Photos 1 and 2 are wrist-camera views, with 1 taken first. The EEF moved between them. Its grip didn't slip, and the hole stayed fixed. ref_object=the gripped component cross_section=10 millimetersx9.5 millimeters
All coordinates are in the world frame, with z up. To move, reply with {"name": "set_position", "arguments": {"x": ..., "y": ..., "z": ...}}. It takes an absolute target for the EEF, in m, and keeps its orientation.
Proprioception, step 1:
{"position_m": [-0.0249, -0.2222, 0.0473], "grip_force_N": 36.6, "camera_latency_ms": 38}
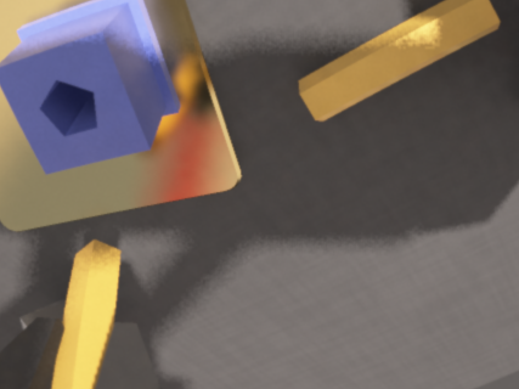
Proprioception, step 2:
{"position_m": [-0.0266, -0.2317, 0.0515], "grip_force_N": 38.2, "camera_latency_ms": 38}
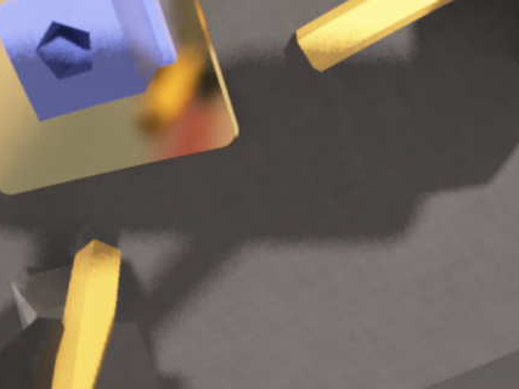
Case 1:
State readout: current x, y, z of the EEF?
[-0.0266, -0.2317, 0.0515]
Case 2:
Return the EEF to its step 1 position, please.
{"name": "set_position", "arguments": {"x": -0.0249, "y": -0.2222, "z": 0.0473}}
